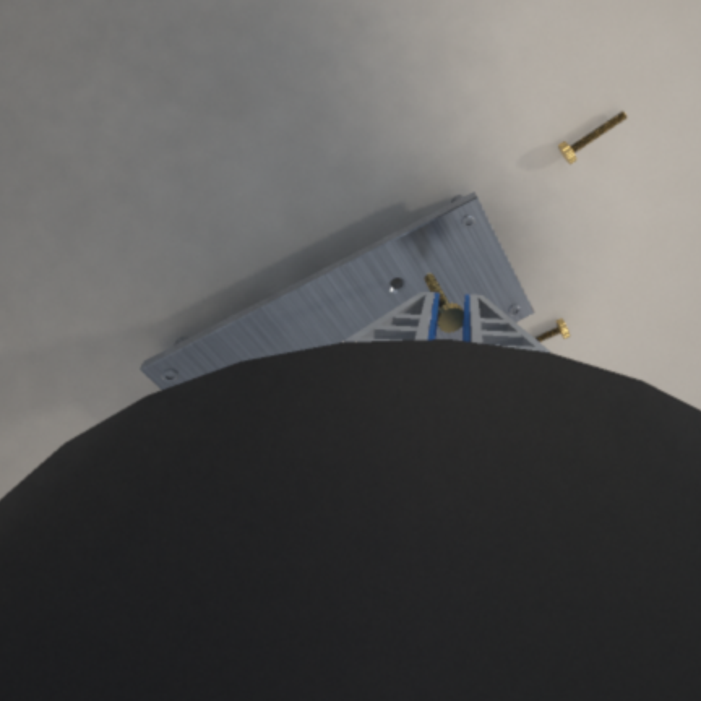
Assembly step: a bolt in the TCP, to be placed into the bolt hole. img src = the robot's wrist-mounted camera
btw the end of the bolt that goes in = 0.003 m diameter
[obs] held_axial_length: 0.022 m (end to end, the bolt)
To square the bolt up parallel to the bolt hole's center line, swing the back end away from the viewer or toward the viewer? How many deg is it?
0.6° away

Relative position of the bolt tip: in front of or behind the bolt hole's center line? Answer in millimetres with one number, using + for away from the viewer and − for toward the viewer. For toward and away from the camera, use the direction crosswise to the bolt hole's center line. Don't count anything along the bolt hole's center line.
-4.2

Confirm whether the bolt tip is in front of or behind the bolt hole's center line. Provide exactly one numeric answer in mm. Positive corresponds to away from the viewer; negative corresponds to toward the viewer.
-4.2

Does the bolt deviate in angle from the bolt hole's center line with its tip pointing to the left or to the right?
Left

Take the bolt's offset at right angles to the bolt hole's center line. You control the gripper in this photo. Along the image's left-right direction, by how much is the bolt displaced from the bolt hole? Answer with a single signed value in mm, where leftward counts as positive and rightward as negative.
-9.3 mm

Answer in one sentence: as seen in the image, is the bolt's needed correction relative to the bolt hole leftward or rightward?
Its needed correction is leftward.

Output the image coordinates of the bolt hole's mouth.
[397, 285]

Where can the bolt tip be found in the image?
[429, 277]

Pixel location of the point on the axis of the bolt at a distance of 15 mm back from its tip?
[443, 305]

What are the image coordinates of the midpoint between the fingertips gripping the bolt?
[451, 309]

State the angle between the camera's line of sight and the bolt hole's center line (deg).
31.5

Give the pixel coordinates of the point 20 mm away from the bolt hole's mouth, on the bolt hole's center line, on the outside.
[403, 325]

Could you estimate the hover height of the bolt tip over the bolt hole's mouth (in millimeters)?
6.9
